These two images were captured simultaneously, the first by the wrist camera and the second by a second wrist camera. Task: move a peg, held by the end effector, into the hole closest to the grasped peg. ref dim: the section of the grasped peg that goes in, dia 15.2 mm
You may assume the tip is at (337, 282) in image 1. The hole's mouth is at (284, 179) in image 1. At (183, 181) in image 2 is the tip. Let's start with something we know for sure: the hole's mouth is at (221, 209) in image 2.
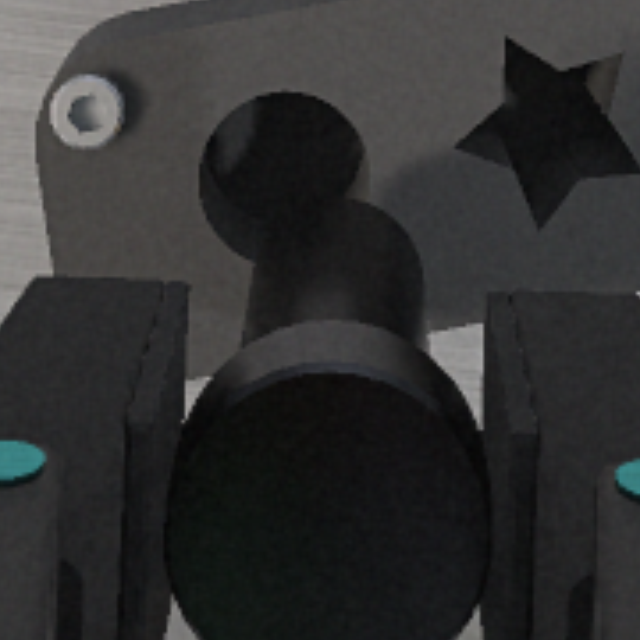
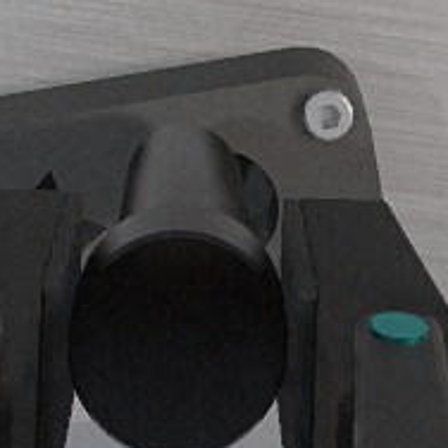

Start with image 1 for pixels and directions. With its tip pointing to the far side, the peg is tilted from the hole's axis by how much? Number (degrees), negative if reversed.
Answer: -1.4

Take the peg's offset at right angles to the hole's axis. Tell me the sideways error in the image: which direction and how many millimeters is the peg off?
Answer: Right, 4 mm

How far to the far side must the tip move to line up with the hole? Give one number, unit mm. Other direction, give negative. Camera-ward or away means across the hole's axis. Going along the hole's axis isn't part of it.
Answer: -7

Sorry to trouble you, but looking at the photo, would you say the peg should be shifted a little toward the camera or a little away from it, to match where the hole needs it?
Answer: toward
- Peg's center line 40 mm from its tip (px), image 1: (330, 489)
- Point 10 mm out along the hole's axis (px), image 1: (284, 210)
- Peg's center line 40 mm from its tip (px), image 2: (178, 317)
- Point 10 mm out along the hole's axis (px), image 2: (219, 239)
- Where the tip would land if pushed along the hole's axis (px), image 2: (187, 159)
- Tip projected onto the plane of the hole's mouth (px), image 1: (335, 253)
